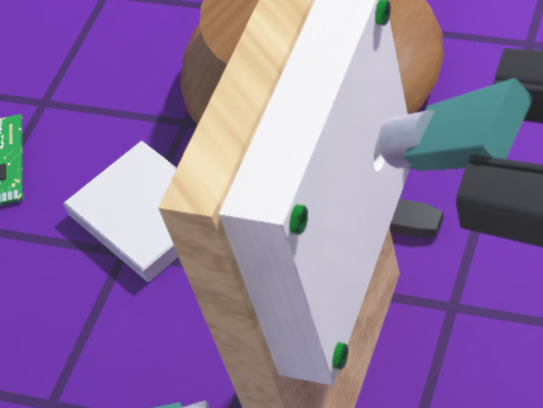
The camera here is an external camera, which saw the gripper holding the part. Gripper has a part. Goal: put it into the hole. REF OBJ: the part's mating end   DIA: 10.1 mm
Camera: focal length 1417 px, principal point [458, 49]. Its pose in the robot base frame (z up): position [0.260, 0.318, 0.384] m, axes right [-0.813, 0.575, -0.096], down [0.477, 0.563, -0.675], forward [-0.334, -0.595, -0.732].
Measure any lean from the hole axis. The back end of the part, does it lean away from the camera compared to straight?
No
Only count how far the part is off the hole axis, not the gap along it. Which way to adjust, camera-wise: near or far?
Far.
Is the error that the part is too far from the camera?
No
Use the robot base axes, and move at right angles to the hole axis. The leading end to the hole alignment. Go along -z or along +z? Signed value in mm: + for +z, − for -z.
-71.2
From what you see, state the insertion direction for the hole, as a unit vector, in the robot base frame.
[0.64, -0.77, 0.00]
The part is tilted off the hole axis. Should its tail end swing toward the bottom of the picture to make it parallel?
Yes
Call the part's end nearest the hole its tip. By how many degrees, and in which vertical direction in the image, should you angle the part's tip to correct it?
13° up
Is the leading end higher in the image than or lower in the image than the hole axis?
Higher
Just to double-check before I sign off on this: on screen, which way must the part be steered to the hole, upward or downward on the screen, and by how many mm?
Downward, 2.1 mm
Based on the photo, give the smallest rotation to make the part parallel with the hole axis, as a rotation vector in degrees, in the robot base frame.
[-25, -21, 7]
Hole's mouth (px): [380, 150]
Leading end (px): [395, 143]
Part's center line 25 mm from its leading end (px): [488, 125]
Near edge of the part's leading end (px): [378, 144]
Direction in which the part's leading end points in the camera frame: [-0.72, 0.18, 0.67]
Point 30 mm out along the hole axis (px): [491, 167]
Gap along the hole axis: 28.7 mm
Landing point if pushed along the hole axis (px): [260, 123]
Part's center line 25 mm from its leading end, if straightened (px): [519, 161]
